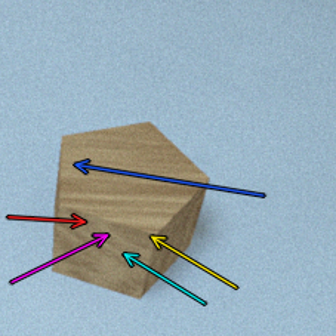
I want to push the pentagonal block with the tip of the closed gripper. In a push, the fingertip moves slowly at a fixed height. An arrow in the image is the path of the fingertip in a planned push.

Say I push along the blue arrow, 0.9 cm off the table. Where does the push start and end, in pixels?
From (263, 195) to (75, 164)

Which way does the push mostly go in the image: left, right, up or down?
left

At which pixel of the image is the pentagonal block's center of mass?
(120, 208)

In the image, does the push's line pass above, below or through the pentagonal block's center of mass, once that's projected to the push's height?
Above it

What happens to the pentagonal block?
It slides, and turns counterclockwise by about 40° (seen from above).
